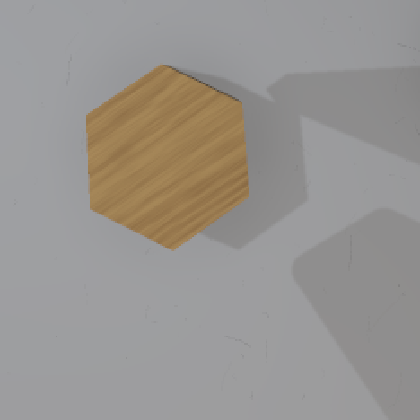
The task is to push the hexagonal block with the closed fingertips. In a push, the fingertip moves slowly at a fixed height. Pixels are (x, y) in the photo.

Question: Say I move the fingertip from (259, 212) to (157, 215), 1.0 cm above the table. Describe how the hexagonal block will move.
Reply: It slides, and turns clockwise by about 20° (seen from above).
